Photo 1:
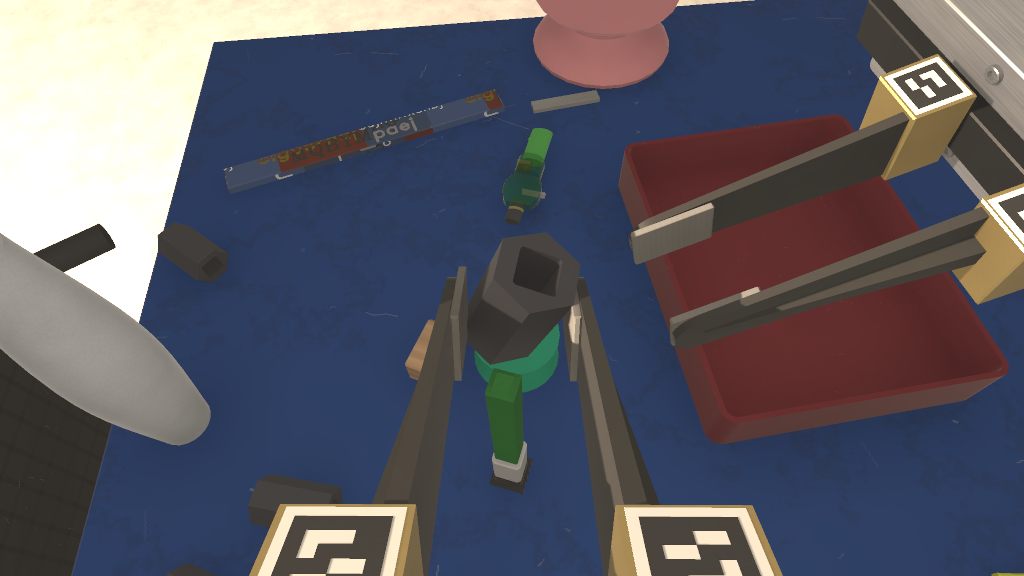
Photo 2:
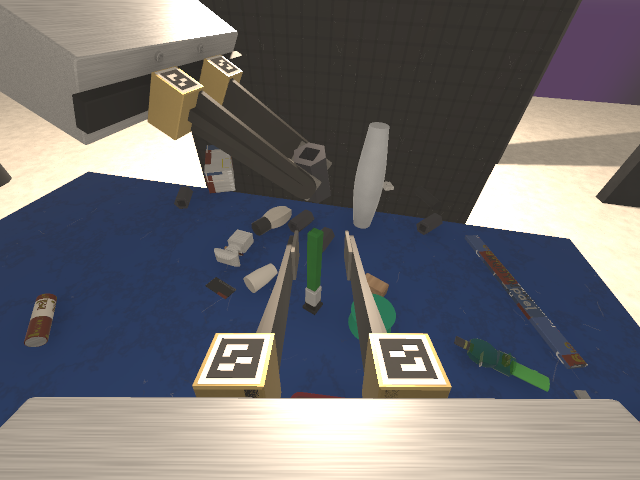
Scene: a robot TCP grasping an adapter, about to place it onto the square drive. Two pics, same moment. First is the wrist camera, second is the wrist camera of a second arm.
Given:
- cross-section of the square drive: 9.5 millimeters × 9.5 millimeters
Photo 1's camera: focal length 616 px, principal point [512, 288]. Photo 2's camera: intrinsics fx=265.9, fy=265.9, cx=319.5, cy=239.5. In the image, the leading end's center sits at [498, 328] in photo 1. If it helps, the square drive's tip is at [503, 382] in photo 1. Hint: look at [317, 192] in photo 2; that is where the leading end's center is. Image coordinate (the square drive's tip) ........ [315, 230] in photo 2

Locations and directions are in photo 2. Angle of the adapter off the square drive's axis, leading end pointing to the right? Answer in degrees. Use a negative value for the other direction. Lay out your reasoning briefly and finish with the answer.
Leading end at [317, 192]
30 mm back along its center line: [310, 157]
If it were straight, that would be at [318, 149]
The difference has a component of 8.0 px to the left
At about 1.66 px/mm, that's 8.0 / 1.66 = 4.8 mm
Its top leans asin(4.8 / 30) = 9° that way, so its leading end points to the right
Answer: 9
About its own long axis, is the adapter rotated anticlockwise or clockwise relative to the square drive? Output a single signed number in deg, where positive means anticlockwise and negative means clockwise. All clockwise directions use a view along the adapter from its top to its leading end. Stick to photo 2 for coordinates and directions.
6
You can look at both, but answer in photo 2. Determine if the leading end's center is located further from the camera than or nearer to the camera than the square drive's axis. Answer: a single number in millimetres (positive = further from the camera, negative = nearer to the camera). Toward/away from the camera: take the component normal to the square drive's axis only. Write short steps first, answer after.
Photo 2: leading end at [317, 192], square drive at [315, 230]
Photo 1: leading end at [498, 328], square drive at [503, 382]
Let g be the gap along the axis, d the offset away from photo 2's camera, and s the offset to the right in photo 2
s ≈ 0.0 mm
In photo 2 it looks 26.7 mm out along the axis: 0.77 g + 0.64 d = 26.7
In photo 1 it looks 0.0 mm across the axis (right is positive): -0.98 d - 0.17 s = 0.0
Solving: g = 34.7 mm, d = 0.0 mm
Answer: 0.0
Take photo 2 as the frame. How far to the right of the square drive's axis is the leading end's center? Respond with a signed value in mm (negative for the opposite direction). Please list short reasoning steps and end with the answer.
Leading end at [317, 192], square drive at [315, 230]
Gap along the axis ≈ 34.6 mm
Pushed straight on, it lands at [315, 230]
Its miss has a component of 0.1 px to the right
Scale that way ≈ 1.29 px/mm
Offset = 0.1 / 1.29 = 0.1 mm
Answer: 0.1
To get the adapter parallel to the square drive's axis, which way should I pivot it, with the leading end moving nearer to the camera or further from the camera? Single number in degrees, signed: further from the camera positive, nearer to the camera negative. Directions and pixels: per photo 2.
-16
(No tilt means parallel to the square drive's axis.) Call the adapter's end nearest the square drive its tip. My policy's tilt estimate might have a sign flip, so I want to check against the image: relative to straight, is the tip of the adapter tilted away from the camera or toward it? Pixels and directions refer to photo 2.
The tip is tilted away from the camera.
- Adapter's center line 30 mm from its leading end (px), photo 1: [534, 276]
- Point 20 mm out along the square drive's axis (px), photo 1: [500, 353]
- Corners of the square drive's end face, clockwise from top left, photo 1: [494, 368], [518, 374], [511, 397], [487, 390]
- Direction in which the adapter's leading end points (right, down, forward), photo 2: [0.13, 0.54, 0.84]
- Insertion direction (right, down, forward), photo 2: [-0.04, 0.75, 0.66]
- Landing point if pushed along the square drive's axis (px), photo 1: [503, 382]
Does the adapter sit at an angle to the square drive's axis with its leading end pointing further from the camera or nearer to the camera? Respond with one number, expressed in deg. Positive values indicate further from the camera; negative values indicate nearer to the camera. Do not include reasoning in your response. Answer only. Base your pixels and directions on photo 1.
7
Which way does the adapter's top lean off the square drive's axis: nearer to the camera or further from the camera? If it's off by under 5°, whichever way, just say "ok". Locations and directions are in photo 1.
Nearer
